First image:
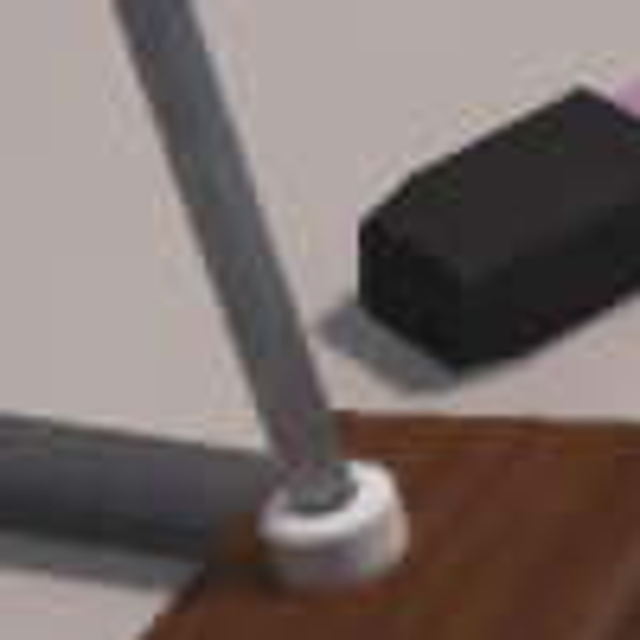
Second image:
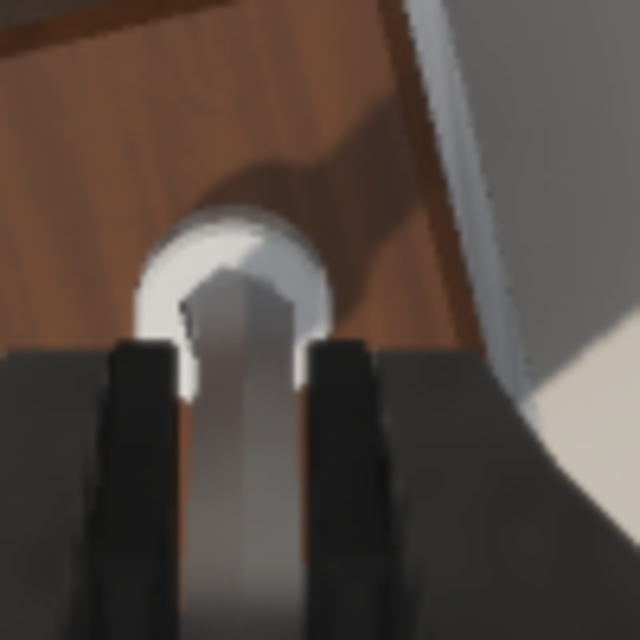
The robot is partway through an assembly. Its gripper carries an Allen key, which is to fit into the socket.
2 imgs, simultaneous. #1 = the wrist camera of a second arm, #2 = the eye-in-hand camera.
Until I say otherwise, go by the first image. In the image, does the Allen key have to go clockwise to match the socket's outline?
No.
